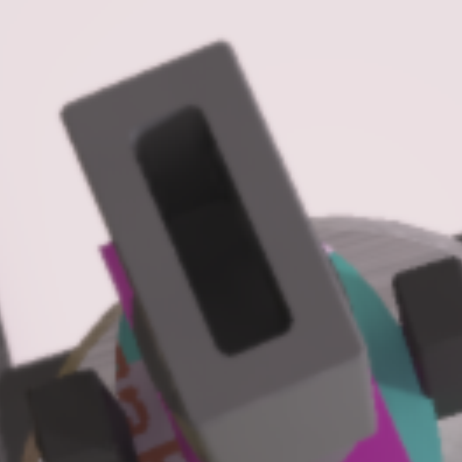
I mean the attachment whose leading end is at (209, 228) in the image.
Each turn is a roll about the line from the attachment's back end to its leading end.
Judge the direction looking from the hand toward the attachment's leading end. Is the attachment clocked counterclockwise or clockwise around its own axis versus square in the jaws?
clockwise
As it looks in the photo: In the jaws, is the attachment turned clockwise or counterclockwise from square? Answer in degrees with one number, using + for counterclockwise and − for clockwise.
7
